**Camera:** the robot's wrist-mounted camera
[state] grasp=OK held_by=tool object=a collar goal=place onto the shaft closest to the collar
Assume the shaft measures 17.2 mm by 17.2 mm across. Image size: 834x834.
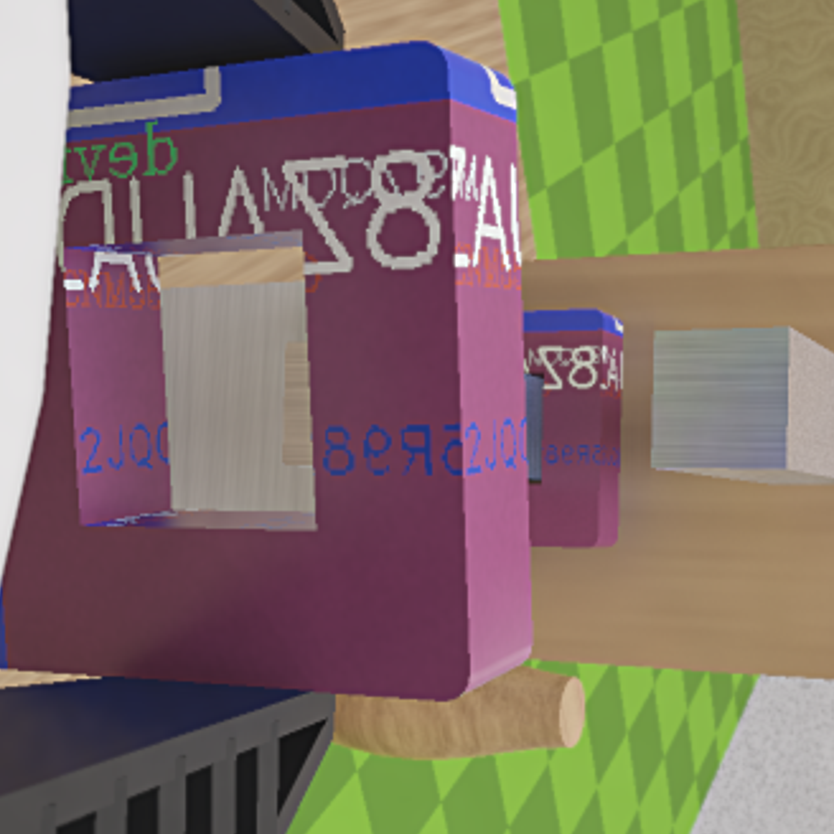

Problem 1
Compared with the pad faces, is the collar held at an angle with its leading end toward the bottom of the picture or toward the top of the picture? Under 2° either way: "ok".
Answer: up
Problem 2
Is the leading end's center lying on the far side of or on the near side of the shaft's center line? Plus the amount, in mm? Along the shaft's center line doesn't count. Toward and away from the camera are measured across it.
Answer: far side, 9 mm
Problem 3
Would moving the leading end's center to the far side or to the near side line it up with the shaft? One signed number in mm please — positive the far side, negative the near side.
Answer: -9
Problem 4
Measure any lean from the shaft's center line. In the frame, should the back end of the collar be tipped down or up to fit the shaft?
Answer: up
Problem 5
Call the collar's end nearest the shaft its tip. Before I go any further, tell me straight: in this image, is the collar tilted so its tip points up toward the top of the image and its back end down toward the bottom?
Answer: Yes
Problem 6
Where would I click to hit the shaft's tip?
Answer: (719, 398)
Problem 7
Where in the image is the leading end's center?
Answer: (272, 381)
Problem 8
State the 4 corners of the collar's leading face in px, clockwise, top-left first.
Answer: (37, 125), (516, 67), (535, 668), (70, 640)
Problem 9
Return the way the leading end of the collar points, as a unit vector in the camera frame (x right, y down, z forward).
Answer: [0.38, -0.10, 0.92]
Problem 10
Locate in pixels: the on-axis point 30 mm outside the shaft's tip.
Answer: (640, 372)
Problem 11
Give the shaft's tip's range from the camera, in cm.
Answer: 17.3 cm
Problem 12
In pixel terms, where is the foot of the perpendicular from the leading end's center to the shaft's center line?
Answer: (402, 294)
